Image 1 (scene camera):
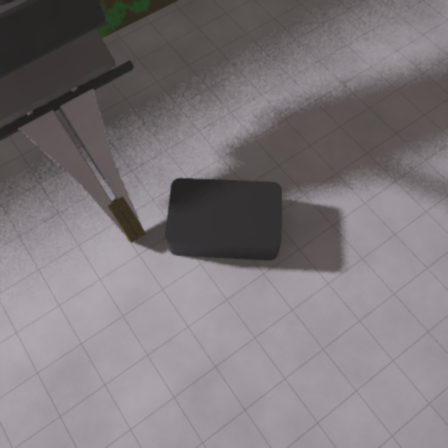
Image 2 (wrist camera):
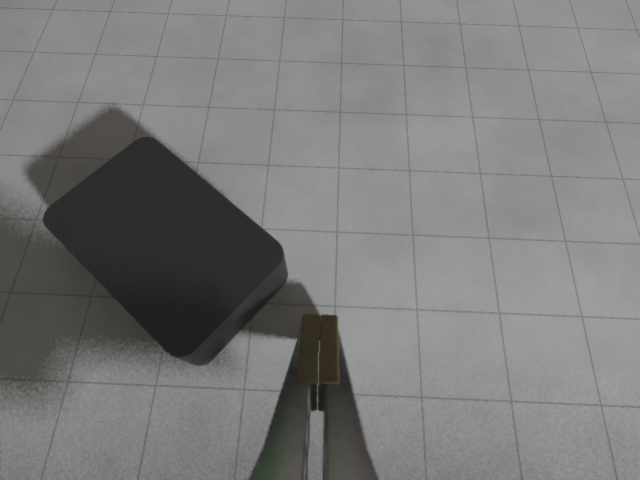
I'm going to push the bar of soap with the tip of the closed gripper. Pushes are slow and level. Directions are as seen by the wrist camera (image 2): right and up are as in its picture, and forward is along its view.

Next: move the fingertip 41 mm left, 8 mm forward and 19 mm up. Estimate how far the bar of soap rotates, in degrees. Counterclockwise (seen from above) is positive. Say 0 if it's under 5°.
0
